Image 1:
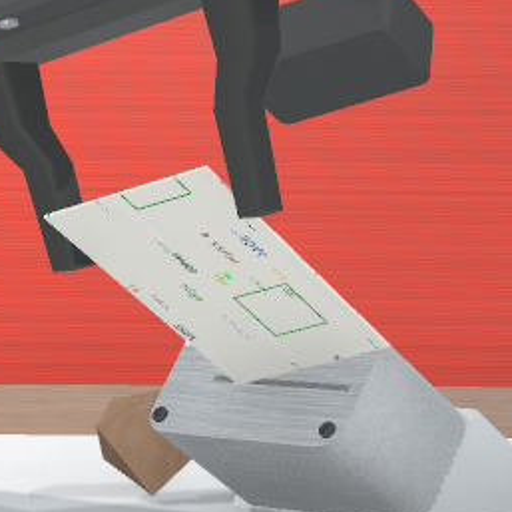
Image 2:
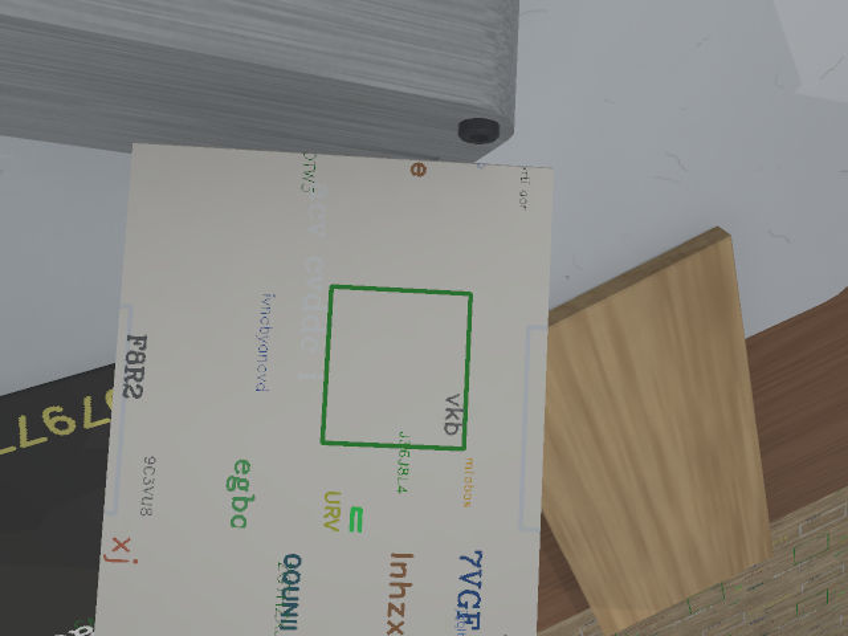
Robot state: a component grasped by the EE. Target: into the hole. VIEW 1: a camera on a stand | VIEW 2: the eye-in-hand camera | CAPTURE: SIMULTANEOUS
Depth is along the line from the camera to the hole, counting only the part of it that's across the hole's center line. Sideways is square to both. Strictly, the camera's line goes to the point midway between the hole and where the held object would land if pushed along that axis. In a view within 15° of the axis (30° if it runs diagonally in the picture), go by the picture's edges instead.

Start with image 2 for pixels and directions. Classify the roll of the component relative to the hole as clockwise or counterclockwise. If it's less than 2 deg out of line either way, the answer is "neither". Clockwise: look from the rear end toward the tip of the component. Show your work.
Across its tip, its midline runs from [145, 143] to [542, 167]
Matched to the hole, that would run from [130, 122] to [522, 182]
So it's rolled about 17° counterclockwise
=> Counterclockwise
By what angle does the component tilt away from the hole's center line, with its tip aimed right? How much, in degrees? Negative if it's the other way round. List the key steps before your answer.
Tip at [346, 155]
50 mm back along its center line: [323, 549]
If it were straight, that would be at [323, 549]
The difference has a component of 0.0 px left
At about 8.1 px/mm, that's 0.0 / 8.1 = 0.0 mm
Its rear end leans asin(0.0 / 50) = 0° that way
=> 0
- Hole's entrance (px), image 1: [279, 383]
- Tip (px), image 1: [313, 365]
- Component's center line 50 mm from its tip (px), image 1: [207, 269]
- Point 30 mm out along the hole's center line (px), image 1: [217, 328]
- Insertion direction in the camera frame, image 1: [0.44, 0.53, 0.72]
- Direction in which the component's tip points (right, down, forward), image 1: [0.44, 0.53, 0.72]
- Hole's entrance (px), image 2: [240, 127]
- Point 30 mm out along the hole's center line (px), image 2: [225, 358]
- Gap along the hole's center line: 3.1 mm
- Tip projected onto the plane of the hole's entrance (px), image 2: [347, 132]
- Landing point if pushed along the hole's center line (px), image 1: [319, 371]
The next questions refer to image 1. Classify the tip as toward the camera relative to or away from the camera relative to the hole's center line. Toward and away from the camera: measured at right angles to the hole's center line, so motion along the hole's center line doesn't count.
Toward
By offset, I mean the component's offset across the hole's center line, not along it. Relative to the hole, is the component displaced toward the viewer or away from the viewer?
Toward the viewer
